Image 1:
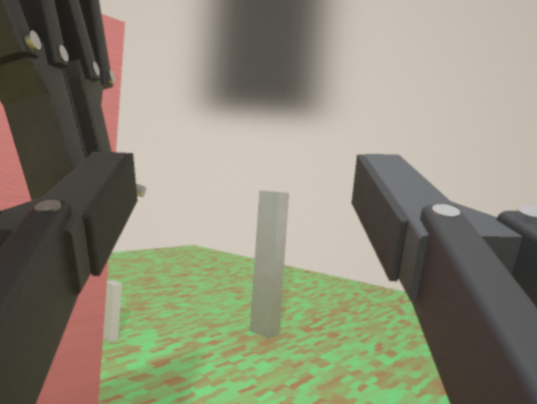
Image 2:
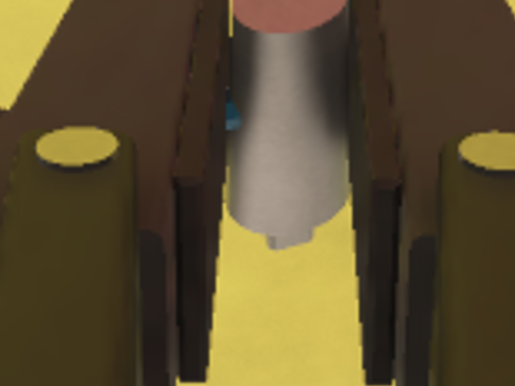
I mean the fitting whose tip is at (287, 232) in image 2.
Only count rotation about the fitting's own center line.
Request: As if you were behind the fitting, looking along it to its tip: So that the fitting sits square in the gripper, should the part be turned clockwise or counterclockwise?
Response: clockwise
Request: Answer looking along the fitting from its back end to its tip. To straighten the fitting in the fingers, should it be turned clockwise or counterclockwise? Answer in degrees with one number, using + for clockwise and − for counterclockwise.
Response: 17
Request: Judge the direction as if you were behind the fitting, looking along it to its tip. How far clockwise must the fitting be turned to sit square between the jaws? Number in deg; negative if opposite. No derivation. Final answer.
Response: 17
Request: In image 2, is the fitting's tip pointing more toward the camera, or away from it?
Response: away
